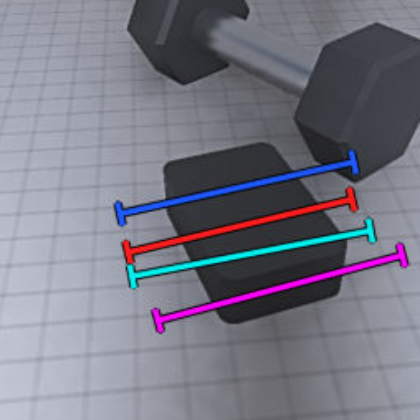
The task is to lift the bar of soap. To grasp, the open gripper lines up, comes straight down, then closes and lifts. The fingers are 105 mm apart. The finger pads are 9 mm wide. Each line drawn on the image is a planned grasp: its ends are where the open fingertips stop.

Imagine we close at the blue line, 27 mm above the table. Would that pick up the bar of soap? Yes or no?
No
